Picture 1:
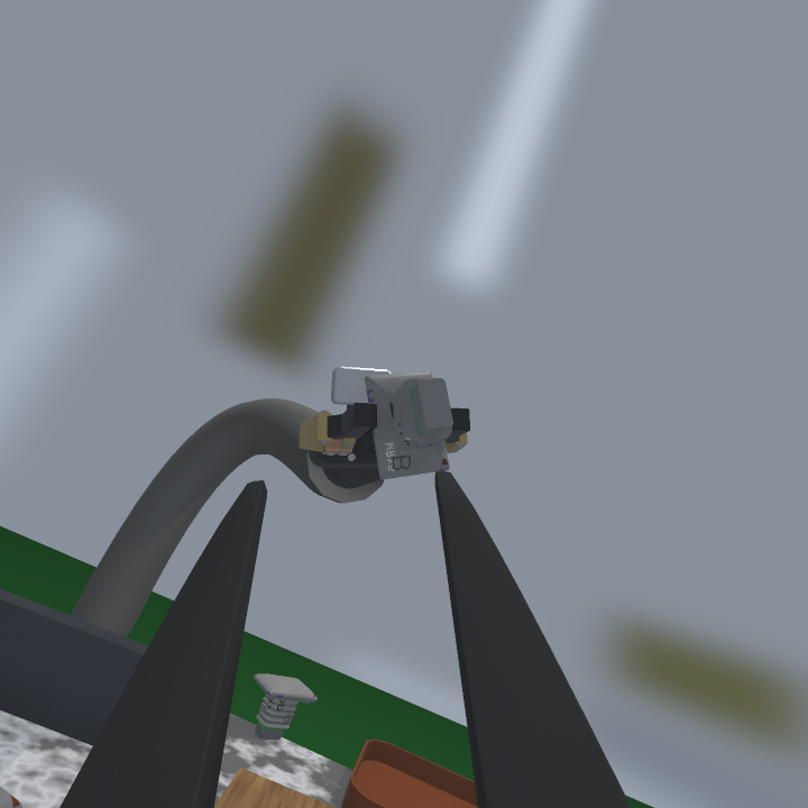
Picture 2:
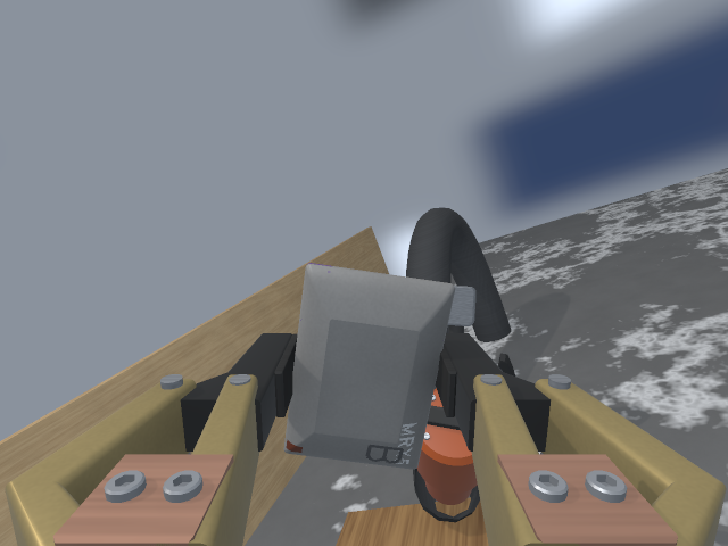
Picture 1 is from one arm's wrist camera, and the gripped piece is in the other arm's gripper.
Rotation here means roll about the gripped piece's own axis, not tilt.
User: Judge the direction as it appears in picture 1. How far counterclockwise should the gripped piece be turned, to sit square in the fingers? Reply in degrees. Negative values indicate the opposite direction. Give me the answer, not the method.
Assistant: -9
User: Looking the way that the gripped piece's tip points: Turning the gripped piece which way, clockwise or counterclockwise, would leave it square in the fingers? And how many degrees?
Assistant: 9° counterclockwise
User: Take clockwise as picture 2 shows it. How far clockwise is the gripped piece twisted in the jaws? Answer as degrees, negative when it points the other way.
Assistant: 9
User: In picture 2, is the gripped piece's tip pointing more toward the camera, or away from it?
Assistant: Away
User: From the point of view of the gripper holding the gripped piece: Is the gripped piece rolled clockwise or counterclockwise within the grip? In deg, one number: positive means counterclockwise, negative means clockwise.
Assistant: -9
